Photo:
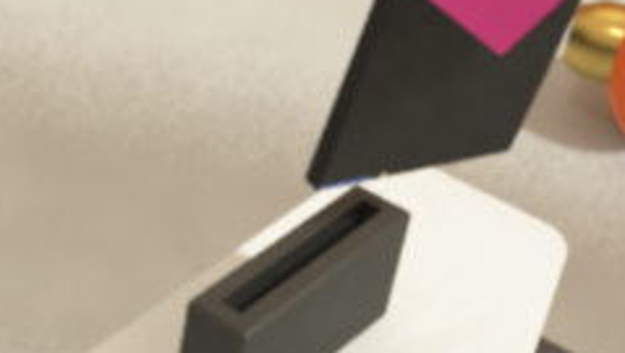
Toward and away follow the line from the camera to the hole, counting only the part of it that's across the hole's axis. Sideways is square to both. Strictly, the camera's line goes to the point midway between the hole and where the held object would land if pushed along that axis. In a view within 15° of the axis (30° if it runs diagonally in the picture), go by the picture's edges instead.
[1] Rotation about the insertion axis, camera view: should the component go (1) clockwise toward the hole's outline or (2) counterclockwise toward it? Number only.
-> 2
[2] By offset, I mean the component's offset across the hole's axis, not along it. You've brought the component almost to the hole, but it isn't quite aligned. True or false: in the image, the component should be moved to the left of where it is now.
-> True
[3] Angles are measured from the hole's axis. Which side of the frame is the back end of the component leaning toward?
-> Right
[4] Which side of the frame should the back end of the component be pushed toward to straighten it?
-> Left
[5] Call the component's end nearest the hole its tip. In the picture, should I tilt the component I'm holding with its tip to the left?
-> No
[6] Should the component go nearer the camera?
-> Yes
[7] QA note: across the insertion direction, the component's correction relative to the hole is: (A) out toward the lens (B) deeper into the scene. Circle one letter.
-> A
